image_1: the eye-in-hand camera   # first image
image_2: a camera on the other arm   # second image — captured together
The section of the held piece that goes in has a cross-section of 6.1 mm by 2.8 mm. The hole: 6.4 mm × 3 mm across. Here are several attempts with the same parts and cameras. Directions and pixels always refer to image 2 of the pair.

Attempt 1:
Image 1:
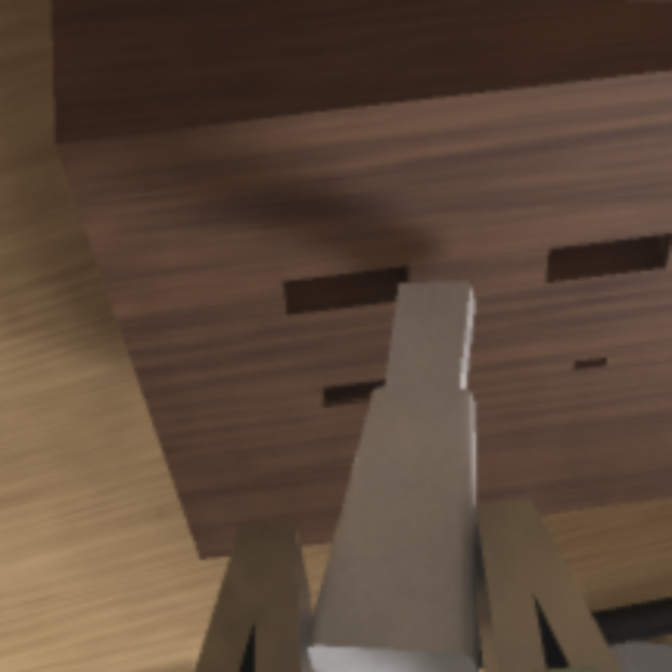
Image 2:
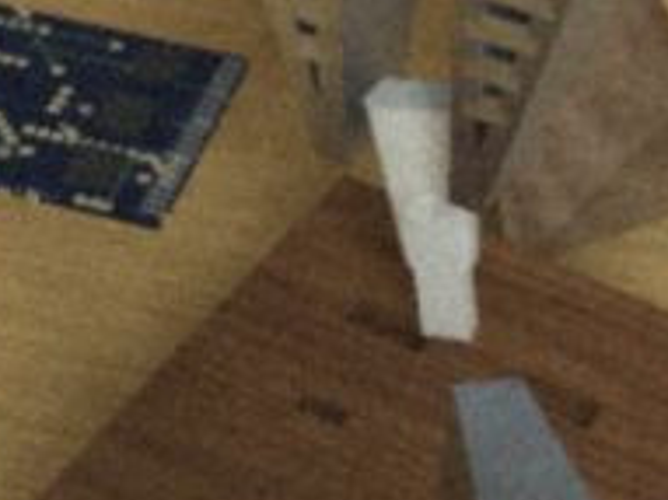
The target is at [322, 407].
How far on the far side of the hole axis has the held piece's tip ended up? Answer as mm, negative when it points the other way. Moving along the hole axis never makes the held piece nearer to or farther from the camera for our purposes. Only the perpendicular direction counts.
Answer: 14

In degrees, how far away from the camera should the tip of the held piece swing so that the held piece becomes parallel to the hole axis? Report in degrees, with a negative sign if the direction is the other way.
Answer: 6.1

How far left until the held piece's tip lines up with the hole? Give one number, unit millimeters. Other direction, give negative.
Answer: 14
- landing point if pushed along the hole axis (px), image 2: [448, 342]
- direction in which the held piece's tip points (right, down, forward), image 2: [0.17, 0.79, 0.59]

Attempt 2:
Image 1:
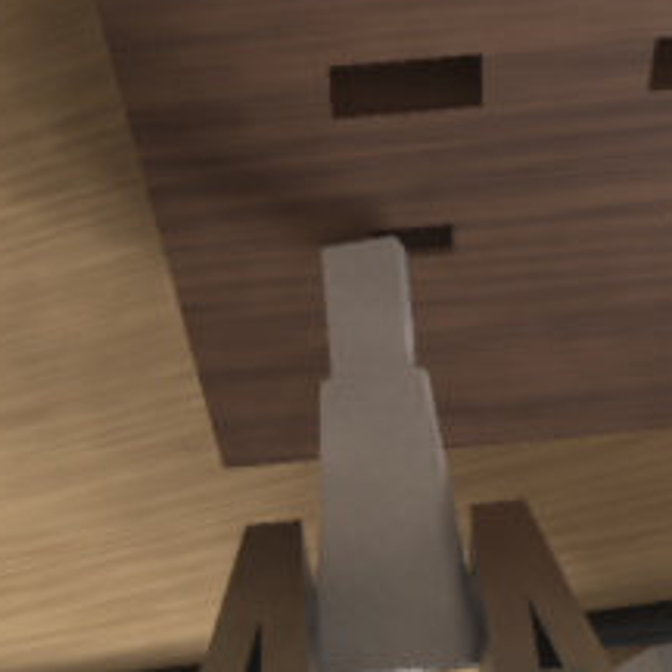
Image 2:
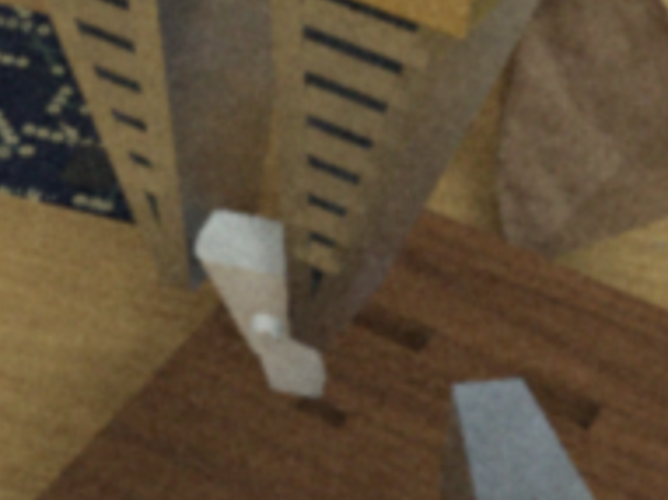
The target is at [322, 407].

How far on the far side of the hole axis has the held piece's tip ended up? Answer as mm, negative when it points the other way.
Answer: 3

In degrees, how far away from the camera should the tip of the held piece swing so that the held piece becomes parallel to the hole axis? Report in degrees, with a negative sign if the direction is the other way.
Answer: -18.6

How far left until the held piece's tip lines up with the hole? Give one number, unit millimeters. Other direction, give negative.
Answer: -3
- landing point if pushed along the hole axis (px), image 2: [298, 388]
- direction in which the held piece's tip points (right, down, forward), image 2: [0.16, 0.46, 0.87]

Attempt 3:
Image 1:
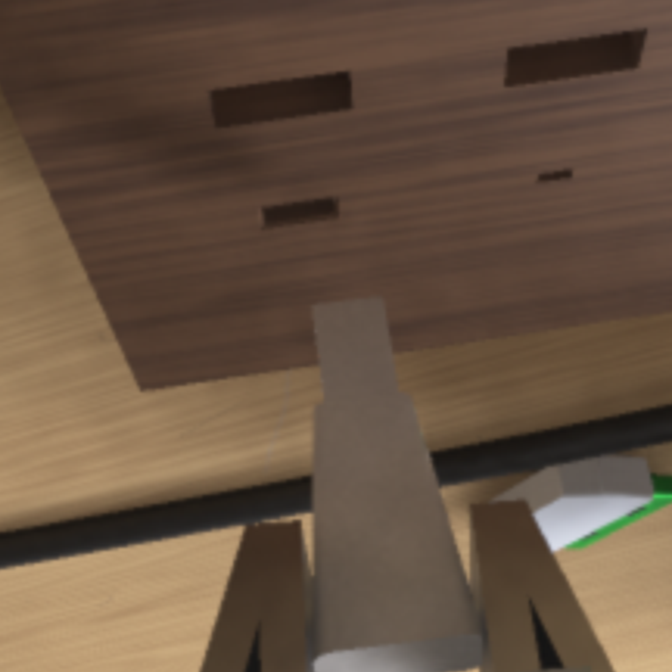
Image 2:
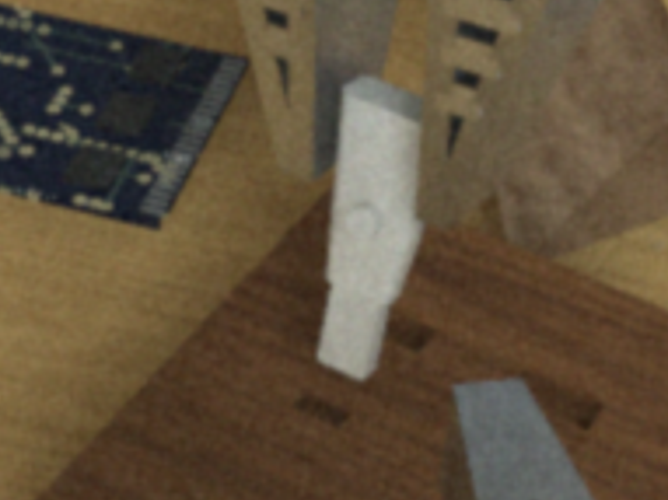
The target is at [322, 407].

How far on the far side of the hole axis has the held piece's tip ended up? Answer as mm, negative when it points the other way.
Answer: -2

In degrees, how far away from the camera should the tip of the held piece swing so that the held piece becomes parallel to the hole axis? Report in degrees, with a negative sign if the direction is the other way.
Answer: 12.6

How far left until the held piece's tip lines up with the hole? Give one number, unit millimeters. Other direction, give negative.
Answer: 2
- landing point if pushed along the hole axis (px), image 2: [339, 421]
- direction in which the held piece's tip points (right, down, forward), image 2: [-0.14, 0.83, 0.54]

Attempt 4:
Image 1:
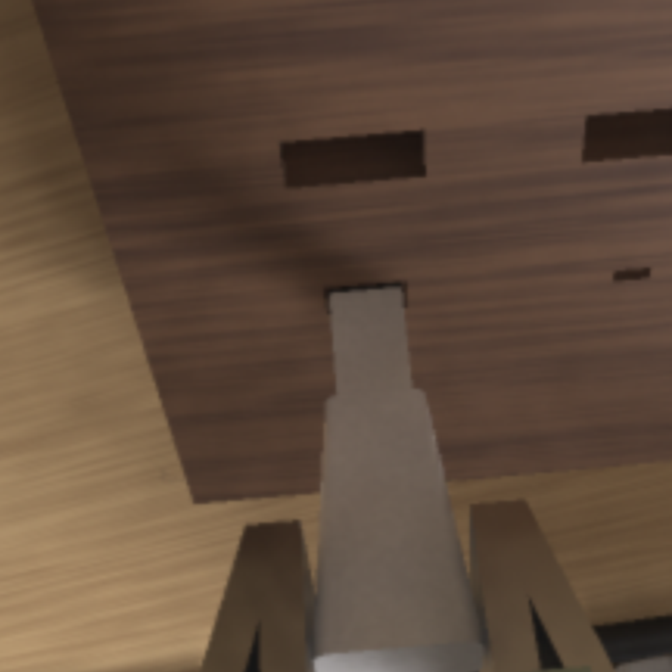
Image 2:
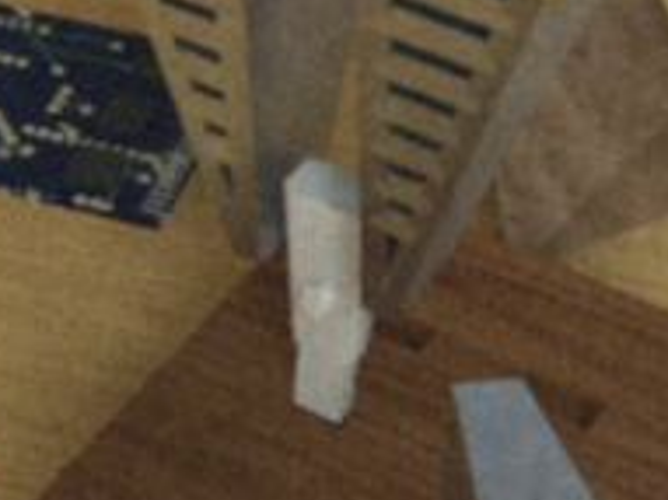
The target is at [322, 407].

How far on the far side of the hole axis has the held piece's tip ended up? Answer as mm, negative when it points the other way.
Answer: 0

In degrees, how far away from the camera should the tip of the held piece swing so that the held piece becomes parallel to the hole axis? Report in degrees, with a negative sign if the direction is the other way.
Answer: 0.0

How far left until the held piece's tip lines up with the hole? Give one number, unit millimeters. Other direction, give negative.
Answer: 0
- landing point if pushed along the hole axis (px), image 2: [322, 407]
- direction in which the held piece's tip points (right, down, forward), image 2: [-0.03, 0.71, 0.70]
